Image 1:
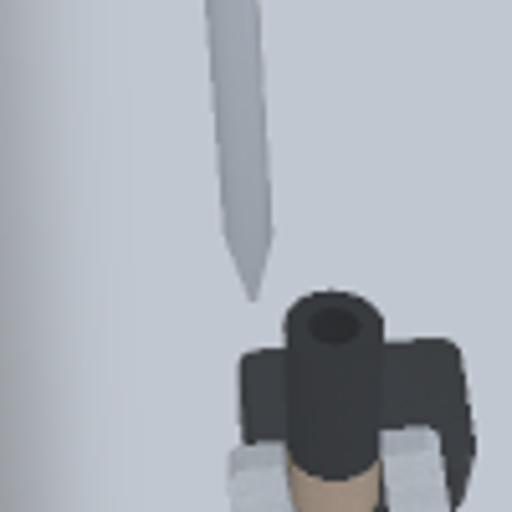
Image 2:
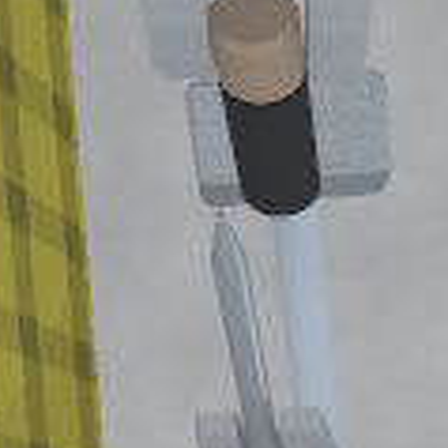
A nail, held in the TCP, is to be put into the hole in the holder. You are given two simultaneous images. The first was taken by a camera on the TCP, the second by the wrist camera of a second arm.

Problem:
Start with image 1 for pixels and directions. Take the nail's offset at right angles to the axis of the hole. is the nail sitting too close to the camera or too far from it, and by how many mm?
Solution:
too far from the camera, 2.6 mm
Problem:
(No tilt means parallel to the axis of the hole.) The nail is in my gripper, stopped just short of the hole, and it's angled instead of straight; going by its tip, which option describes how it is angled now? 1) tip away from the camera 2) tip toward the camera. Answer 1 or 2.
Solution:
2
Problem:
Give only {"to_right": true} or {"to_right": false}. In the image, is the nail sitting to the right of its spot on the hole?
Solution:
{"to_right": false}
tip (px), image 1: [253, 300]
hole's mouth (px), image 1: [333, 326]
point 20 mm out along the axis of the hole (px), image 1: [333, 149]
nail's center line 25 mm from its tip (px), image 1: [235, 44]
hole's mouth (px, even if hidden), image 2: [280, 184]
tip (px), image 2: [219, 210]
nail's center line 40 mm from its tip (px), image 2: [261, 434]
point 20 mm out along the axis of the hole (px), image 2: [298, 292]
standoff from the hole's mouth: 0.8 mm
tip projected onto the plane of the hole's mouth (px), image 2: [218, 205]
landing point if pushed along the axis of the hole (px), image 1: [253, 307]
